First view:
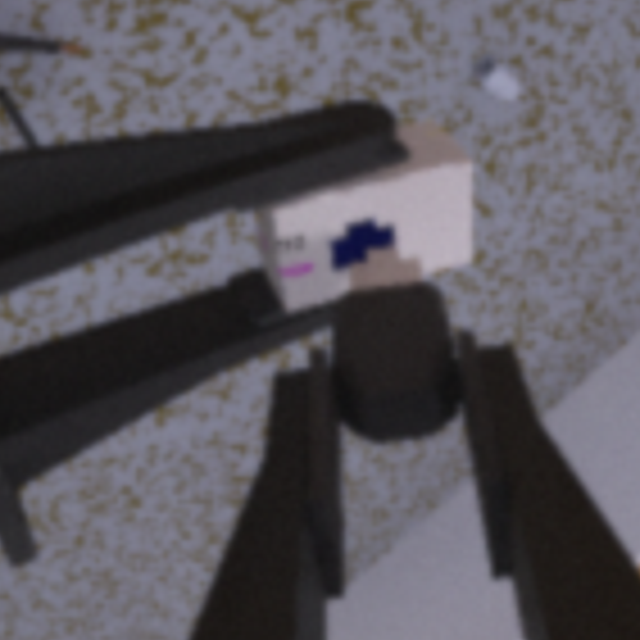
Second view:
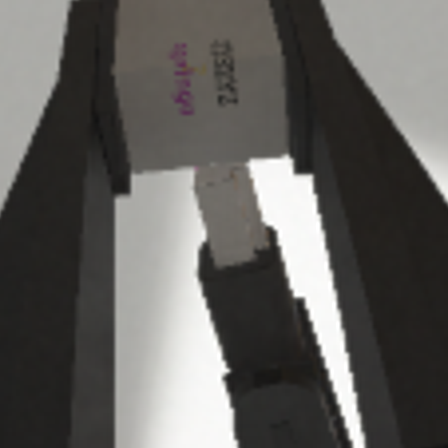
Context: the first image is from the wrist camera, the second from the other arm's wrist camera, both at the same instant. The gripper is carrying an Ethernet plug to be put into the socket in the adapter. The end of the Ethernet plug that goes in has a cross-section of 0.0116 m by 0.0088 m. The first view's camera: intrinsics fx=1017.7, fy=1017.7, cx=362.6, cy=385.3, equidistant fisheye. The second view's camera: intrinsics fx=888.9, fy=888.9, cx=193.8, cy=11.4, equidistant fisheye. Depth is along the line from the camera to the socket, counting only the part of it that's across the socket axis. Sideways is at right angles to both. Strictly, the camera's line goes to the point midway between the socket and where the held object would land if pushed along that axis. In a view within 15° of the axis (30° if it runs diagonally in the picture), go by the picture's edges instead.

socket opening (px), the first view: (363, 248)
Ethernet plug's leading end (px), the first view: (386, 277)
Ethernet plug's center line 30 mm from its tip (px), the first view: (396, 376)
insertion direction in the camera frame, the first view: [-0.34, -0.62, 0.71]
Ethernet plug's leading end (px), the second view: (213, 168)
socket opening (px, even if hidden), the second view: (196, 109)
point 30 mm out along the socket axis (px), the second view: (214, 250)
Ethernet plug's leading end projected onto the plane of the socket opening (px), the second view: (206, 108)
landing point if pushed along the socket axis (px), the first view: (361, 240)
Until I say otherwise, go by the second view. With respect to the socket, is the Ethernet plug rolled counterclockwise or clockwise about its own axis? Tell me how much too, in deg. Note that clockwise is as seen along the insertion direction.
counterclockwise, 2°
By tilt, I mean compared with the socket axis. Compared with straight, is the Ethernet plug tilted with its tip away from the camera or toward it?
It's tilted with its tip away from the camera.
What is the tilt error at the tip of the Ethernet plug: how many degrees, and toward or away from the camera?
18° away from the camera
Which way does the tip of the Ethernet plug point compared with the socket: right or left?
Left
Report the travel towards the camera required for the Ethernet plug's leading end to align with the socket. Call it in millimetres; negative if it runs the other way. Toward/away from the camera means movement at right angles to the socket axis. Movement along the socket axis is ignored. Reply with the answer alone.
-0.1
